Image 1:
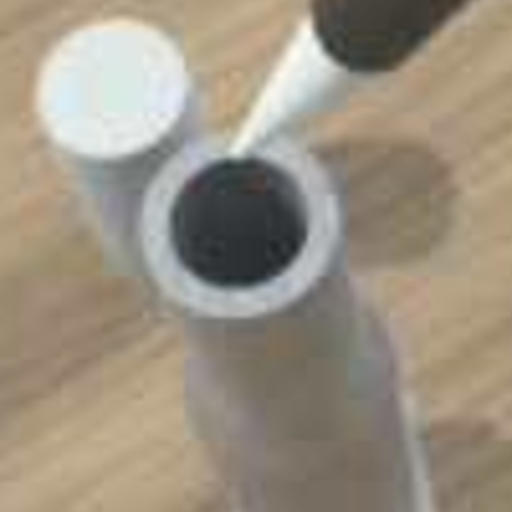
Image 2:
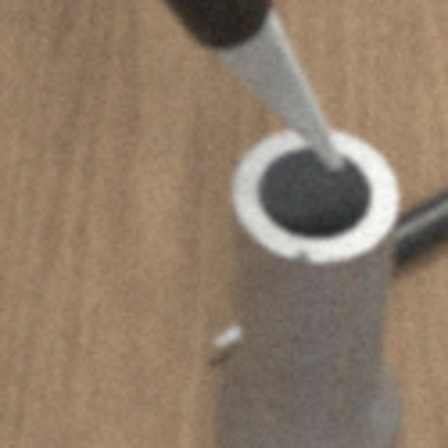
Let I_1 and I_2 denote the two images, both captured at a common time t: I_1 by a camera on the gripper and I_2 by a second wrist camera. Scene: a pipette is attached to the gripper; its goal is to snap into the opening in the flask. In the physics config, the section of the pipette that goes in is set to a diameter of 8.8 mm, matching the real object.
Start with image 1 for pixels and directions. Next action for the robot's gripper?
Swing the pipette's back end 17.3° left and 13.3° away from the camera, pivoting on its leading end. Shift the pipette 3.2 mm towards the camera. Then push it straight in.
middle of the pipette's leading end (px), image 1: [239, 151]
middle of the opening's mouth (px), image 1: [239, 221]
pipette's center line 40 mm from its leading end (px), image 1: [347, 38]
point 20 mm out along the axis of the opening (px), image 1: [216, 152]
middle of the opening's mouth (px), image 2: [314, 192]
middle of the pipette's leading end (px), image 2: [336, 163]
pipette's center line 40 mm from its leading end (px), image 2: [242, 30]
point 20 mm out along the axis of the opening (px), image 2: [317, 100]
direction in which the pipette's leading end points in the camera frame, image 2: [0.44, 0.48, 0.76]
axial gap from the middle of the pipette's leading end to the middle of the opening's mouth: 10.9 mm
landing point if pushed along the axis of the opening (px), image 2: [334, 211]
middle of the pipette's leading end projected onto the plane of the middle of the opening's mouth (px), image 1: [251, 189]
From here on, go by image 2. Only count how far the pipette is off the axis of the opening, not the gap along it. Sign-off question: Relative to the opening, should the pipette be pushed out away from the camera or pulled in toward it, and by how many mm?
Out away from the camera, 2.8 mm
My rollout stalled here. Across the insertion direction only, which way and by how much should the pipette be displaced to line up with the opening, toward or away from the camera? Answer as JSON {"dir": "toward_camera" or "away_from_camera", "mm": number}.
{"dir": "away_from_camera", "mm": 2.8}
